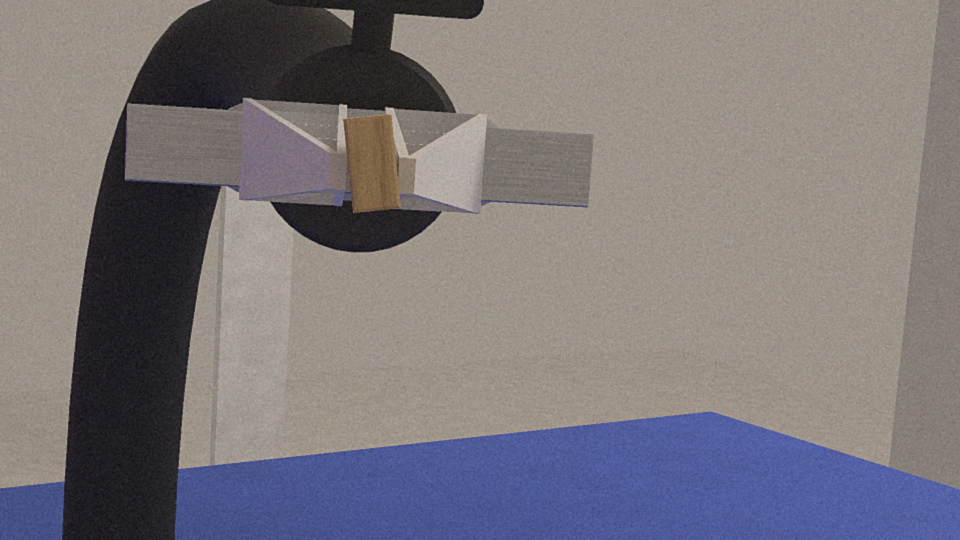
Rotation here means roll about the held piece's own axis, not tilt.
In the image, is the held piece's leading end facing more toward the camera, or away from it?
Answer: toward
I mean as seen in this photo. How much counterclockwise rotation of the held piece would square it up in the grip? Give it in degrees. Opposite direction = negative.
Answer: -9
